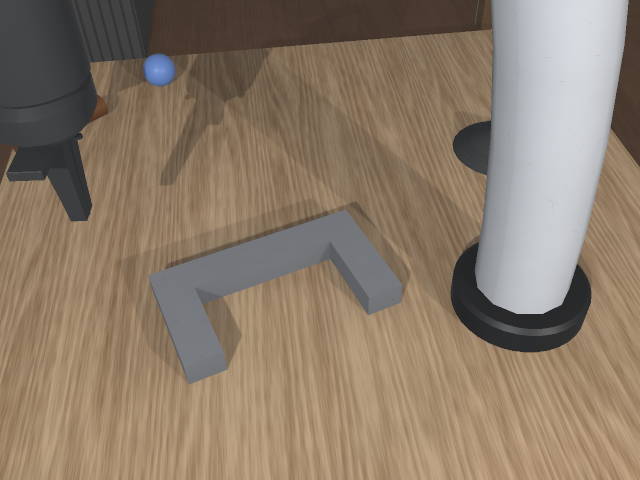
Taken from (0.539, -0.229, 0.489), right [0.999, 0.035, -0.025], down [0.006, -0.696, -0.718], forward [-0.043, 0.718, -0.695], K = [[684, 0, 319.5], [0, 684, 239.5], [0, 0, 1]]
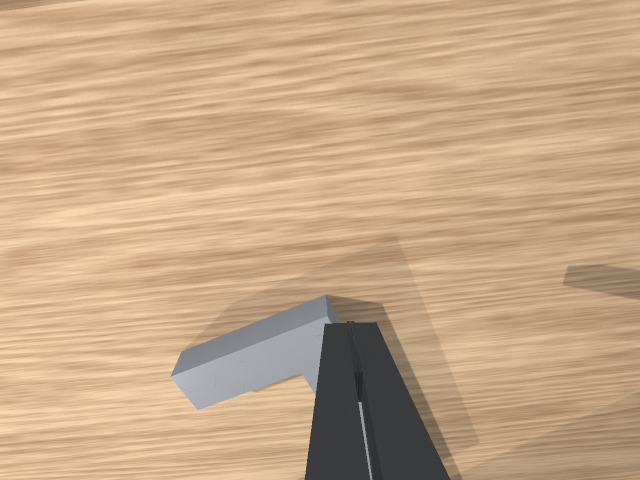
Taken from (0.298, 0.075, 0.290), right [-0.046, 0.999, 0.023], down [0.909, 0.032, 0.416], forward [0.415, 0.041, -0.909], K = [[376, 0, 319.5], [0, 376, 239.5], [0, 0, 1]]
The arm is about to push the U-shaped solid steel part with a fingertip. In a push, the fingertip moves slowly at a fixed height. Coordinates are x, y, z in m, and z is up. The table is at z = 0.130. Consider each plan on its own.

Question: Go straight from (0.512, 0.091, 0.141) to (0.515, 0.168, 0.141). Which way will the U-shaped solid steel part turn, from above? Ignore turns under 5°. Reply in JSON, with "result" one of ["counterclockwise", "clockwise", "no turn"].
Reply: {"result": "counterclockwise"}

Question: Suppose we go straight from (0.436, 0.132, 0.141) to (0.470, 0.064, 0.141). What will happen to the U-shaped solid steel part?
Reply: It slides, and turns counterclockwise by about 30° (seen from above).

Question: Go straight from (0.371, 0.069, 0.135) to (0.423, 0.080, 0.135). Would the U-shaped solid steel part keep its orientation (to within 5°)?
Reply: Yes

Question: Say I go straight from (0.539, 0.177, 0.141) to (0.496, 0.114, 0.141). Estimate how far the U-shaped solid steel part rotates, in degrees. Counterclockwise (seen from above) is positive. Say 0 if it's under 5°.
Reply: -16
